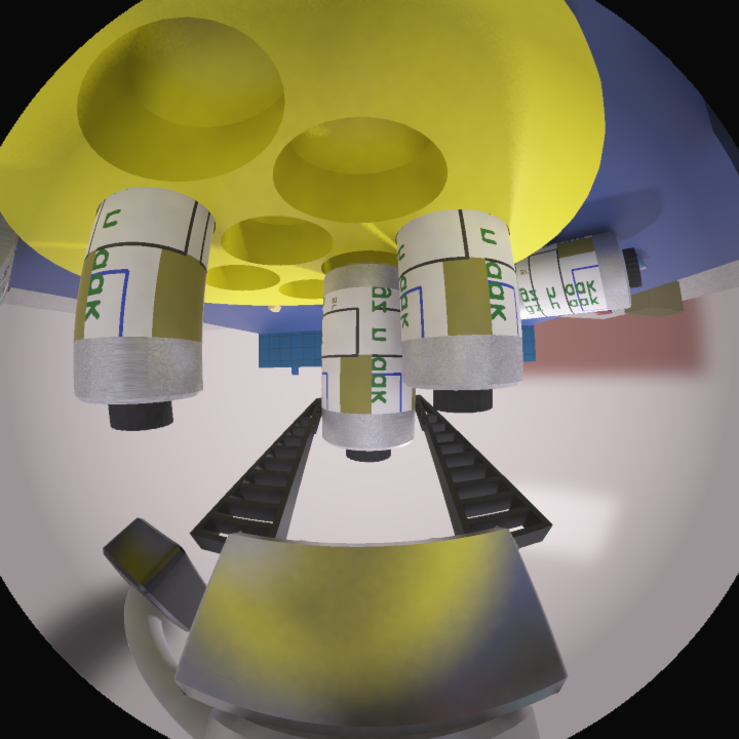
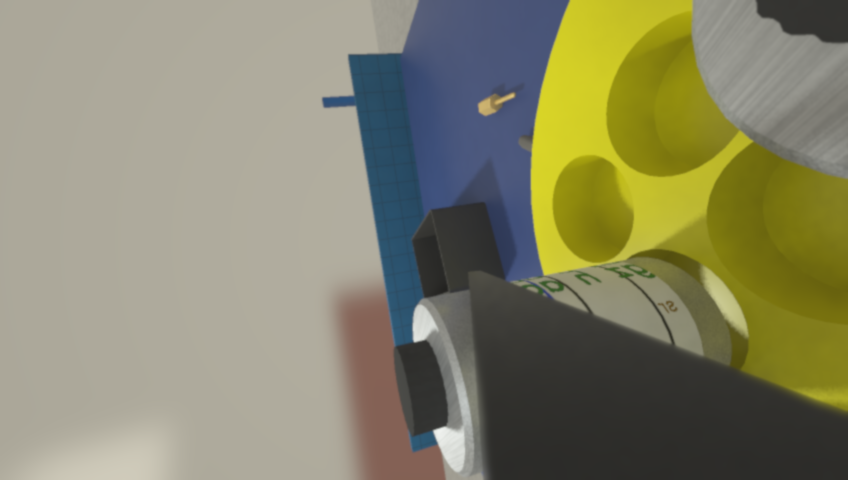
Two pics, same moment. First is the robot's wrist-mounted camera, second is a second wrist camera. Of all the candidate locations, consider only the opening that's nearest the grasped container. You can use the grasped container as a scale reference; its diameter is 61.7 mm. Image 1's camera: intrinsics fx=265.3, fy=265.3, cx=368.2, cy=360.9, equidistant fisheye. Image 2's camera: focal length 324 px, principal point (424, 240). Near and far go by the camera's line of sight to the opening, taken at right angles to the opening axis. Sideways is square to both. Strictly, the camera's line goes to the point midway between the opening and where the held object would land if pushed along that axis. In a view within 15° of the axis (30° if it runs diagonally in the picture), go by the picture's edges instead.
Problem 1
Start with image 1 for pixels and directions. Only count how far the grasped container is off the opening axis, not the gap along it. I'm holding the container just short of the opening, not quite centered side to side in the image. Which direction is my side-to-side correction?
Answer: Leftward.

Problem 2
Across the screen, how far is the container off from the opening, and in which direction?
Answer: 2 mm to the right

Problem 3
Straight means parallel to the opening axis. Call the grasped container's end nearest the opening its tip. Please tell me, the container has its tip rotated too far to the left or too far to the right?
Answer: Too far to the right.

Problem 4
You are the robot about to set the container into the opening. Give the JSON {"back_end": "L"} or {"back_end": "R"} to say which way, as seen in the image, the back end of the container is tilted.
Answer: {"back_end": "L"}

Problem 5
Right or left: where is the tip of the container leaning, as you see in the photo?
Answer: right
